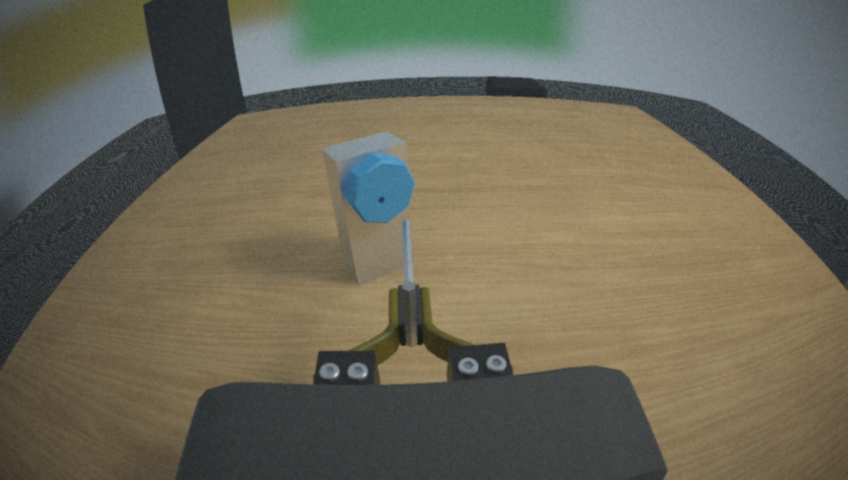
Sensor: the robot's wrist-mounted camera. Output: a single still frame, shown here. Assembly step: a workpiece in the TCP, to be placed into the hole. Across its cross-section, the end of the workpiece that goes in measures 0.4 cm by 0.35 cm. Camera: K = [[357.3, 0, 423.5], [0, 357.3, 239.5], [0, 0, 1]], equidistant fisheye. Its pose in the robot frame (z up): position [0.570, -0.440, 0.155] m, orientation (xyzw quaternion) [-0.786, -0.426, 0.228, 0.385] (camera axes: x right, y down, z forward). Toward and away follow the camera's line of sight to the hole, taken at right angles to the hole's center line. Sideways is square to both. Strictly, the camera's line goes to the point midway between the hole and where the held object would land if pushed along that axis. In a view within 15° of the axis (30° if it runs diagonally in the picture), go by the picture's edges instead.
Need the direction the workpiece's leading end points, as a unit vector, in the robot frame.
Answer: [-0.88, 0.48, -0.01]
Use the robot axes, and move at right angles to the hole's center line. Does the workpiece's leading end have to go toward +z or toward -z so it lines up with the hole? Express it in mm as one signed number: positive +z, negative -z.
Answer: 1.1
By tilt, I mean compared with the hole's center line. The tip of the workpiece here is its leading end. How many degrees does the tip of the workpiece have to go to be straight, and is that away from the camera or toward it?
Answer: 18°, toward the camera
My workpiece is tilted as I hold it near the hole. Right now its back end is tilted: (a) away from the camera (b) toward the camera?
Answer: b
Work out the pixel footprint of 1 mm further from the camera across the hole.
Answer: 1.5
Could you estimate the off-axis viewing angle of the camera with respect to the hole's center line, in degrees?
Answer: 37
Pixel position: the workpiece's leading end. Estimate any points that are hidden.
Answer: [406, 222]
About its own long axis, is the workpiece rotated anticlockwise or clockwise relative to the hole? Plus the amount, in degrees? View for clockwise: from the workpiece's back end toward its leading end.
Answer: Hard to tell from this view: somewhere between 22° clockwise and 16° anticlockwise. A closer look or another angle would help.
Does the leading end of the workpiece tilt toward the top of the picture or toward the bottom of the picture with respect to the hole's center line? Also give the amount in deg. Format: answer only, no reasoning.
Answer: 23° up
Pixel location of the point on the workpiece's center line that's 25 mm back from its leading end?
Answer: [407, 255]
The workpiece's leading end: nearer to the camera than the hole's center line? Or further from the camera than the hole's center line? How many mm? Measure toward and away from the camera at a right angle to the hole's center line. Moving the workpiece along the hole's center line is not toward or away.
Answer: 1.5 mm further
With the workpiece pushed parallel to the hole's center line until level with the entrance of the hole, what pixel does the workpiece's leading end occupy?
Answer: [383, 201]
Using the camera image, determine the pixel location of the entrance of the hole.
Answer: [381, 200]
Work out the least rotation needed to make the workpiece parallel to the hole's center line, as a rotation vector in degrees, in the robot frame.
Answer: [0, 1, 29]
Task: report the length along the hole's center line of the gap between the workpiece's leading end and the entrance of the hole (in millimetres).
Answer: 23.9
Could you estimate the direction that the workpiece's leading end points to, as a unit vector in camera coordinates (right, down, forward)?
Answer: [-0.06, -0.59, 0.81]
